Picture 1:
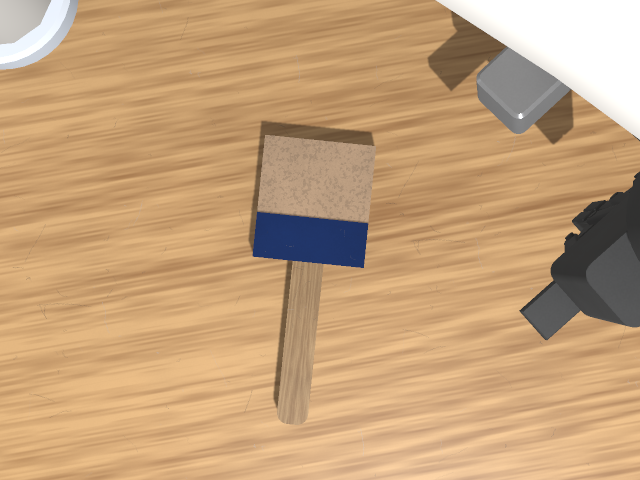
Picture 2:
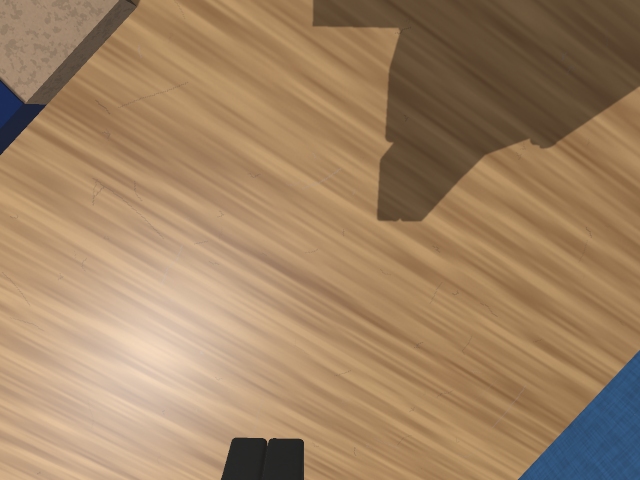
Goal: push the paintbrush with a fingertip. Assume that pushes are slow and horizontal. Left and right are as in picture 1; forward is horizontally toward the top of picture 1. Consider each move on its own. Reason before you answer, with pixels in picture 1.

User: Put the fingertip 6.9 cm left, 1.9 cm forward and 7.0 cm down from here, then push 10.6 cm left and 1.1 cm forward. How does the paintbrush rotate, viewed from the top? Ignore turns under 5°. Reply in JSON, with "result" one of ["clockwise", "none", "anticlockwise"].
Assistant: Center of mass: (309, 247)
Path: (442, 196) to (260, 177)
Looking along the push, its line passes 3.7 cm right of the center of mass.
Pushing on the right turns it counterclockwise.
Answer: {"result": "anticlockwise"}

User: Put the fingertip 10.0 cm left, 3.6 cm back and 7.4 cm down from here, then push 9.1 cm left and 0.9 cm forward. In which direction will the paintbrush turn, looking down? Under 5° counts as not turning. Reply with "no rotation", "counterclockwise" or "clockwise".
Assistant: Center of mass: (309, 247)
Path: (390, 290) to (234, 274)
Looking along the push, its line passes 2.0 cm left of the center of mass.
Pushing on the left turns it clockwise.
Answer: clockwise

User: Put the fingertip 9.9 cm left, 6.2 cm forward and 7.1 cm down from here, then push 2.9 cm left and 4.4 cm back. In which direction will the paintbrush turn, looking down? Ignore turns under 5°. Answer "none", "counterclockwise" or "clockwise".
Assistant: Center of mass: (309, 247)
Path: (392, 122) to (341, 198)
The line of the push goes through the center of mass.
That leaves almost no lever to turn it.
Answer: none

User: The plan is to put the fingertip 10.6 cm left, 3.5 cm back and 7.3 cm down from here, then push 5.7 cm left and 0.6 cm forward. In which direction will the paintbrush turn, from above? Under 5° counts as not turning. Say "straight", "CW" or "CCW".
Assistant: Center of mass: (309, 247)
Path: (379, 289) to (282, 279)
Looking along the push, its line passes 2.0 cm left of the center of mass.
Pushing on the left turns it clockwise.
Answer: CW

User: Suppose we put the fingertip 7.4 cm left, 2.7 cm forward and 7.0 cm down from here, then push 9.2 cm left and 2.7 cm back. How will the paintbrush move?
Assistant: Center of mass: (309, 247)
Path: (435, 182) to (277, 229)
Looking along the push, its line passes 1.6 cm right of the center of mass.
Pushing on the right turns it counterclockwise.
Answer: It slides, and turns counterclockwise by about 30° (seen from above).
